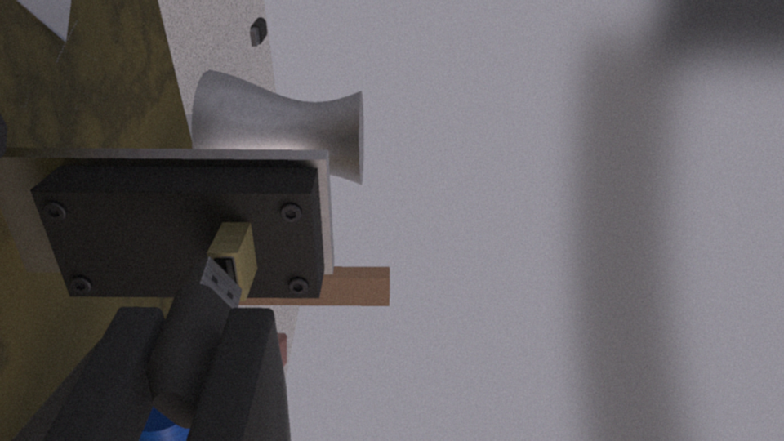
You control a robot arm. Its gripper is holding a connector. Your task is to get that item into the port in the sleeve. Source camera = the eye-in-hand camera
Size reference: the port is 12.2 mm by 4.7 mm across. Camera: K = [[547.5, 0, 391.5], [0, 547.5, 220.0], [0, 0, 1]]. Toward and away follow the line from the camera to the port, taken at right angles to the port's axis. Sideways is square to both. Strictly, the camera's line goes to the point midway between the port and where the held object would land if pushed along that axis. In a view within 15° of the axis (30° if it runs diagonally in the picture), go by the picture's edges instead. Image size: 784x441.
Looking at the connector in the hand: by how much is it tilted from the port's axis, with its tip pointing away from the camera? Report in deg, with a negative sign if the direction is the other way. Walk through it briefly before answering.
Tip at [219, 277]
30 mm back along its center line: [191, 370]
If it were straight, that would be at [176, 371]
The difference has a component of 4.8 px towards the camera
At about 3.65 px/mm, that's 4.8 / 3.65 = 1.3 mm
Its rear end leans asin(1.3 / 30) = 2° that way, so its tip points away from the camera
=> 2
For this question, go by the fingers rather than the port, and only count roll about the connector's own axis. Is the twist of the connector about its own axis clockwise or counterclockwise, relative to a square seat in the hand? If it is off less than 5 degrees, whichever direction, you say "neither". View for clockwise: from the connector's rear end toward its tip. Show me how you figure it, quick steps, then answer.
Across its tip, its midline runs from [202, 260] to [235, 293]
Square in the fingers, that would run from [215, 256] to [223, 297]
So it's rolled about 31° counterclockwise
=> counterclockwise
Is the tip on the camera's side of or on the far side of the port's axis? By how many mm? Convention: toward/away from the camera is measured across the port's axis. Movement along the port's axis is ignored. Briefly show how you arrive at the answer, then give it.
Tip at [219, 277], port at [226, 277]
Gap along the axis ≈ 4.9 mm
Pushed straight in, it lands at [224, 265]
Its miss has a component of 10.9 px towards the camera
Scale that way ≈ 3.18 px/mm
Offset = 10.9 / 3.18 = 3.4 mm
=> 3.4 mm to the camera's side
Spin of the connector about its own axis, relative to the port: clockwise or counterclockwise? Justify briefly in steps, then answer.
Across its tip, its midline runs from [202, 260] to [235, 293]
Matched to the port, that would run from [215, 256] to [223, 297]
So it's rolled about 31° counterclockwise
=> counterclockwise
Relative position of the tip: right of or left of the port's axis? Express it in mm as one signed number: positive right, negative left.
-1.7
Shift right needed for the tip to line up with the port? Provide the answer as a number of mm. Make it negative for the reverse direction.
1.7
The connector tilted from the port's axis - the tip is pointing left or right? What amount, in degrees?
5 degrees left
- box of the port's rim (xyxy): [213, 257, 239, 297]
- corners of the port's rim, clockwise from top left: [213, 257], [232, 257], [239, 297], [220, 297]
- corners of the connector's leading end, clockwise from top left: [194, 264], [209, 255], [242, 289], [228, 297]
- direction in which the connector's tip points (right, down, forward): [-0.09, -0.51, 0.86]
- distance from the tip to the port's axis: 3.8 mm
